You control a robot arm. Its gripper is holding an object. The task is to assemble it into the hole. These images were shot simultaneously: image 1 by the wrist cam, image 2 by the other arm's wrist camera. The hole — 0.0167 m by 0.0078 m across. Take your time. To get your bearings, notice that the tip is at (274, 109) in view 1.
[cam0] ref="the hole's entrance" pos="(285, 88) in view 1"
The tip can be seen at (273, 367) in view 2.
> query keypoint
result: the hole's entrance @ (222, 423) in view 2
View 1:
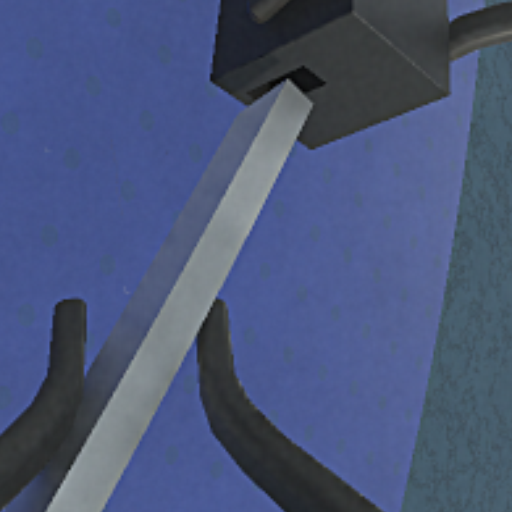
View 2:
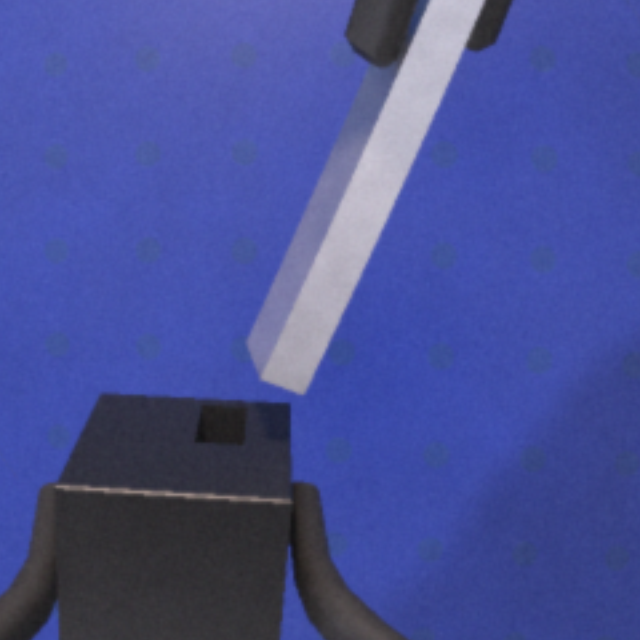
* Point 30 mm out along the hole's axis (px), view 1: (274, 212)
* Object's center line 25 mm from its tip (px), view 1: (229, 193)
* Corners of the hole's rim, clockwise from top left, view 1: (245, 92), (303, 65), (327, 83), (269, 109)
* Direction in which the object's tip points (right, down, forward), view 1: [0.45, -0.69, 0.57]
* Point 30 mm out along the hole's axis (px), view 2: (228, 242)
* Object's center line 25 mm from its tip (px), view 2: (341, 220)
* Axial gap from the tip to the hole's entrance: 11.8 mm
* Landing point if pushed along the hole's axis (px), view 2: (269, 438)
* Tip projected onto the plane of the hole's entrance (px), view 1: (279, 61)
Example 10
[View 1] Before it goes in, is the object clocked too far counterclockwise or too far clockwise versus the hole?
counterclockwise
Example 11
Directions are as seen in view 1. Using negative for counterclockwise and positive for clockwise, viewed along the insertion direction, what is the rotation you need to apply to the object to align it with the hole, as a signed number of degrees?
+9.6°
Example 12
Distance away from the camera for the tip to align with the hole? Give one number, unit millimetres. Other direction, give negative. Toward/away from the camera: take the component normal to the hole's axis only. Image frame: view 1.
9.2
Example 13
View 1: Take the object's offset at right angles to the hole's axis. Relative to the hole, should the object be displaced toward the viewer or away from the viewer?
Away from the viewer
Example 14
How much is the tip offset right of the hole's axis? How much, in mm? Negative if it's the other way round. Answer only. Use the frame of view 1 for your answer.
-1.9
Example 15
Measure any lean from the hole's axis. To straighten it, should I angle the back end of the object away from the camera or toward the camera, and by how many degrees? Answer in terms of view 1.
Away from the camera, 14.4 degrees
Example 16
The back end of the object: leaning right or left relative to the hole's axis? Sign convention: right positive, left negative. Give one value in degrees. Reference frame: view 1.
-15.4
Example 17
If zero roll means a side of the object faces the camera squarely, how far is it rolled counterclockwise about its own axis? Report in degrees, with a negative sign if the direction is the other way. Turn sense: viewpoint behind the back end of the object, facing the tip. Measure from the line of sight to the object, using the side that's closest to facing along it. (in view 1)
-20.2
